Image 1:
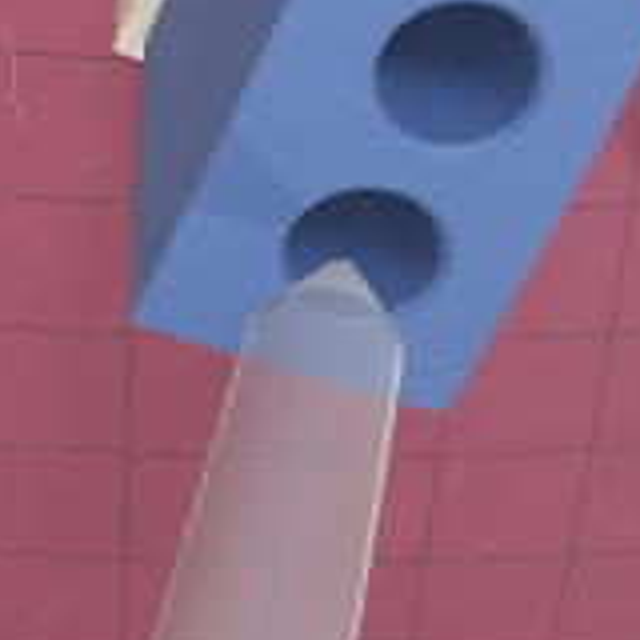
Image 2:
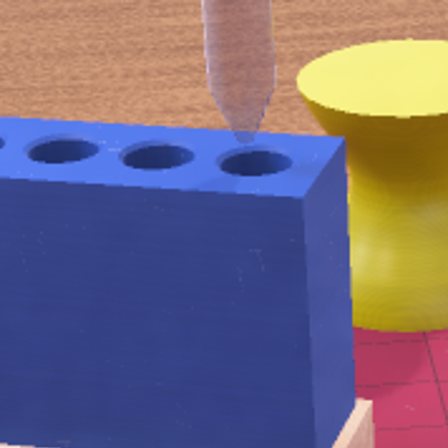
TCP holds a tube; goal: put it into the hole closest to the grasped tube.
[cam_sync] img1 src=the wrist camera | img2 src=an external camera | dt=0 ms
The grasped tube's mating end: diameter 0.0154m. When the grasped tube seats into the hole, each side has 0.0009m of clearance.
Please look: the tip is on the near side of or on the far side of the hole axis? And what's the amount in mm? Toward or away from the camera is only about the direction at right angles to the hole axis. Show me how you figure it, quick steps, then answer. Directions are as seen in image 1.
Image 1: tip at [340, 274], hole at [363, 259]
Image 2: tip at [245, 139], hole at [256, 160]
Let g be the gap along the axis, d the offset away from image 1's camera, and s the offset to the right in image 1
s ≈ -2.6 mm
In image 1 it looks 1.2 mm out along the axis: 0.57 g + 0.82 d + 0.01 s = 1.2
In image 2 it looks 4.7 mm out along the axis: 0.94 g + 0.07 d + 0.34 s = 4.7
Solving: g = 6.1 mm, d = -2.8 mm
Answer: near side, 2.8 mm
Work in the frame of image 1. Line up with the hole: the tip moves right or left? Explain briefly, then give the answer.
Tip at [340, 274], hole at [363, 259]
Gap along the axis ≈ 6.2 mm
Pushed straight in, it lands at [335, 242]
Its miss has a component of 24.5 px left
Scale that way ≈ 9.47 px/mm
Offset = 24.5 / 9.47 = 2.6 mm
Answer: right
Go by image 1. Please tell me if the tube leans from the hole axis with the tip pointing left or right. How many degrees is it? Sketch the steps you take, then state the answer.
Tip at [340, 274]
50 mm back along its center line: [265, 599]
If it were straight, that would be at [383, 605]
The difference has a component of 115.9 px left
At about 12.61 px/mm, that's 115.9 / 12.61 = 9.2 mm
Its tail end leans asin(9.2 / 50) = 11° that way, so its tip points right
Answer: right, 11°
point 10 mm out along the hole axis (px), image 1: [371, 312]
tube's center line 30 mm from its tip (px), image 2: [237, 16]
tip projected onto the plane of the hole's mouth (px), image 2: [247, 165]
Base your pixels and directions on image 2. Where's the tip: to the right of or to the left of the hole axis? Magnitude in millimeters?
left, 2.2 mm
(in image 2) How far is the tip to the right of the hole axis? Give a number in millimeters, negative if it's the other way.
-2.2
